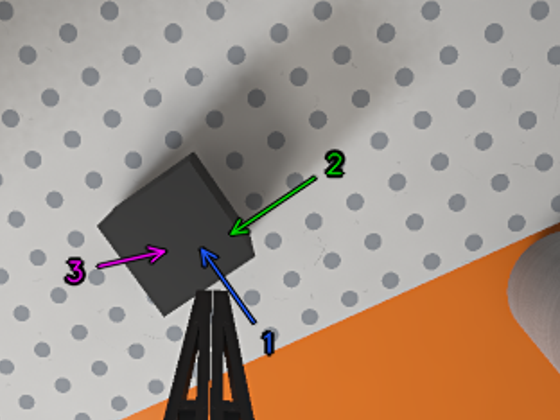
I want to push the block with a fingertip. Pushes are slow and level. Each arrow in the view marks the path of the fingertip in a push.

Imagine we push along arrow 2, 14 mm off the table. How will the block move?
It slides, and turns clockwise by about 25° (seen from above).
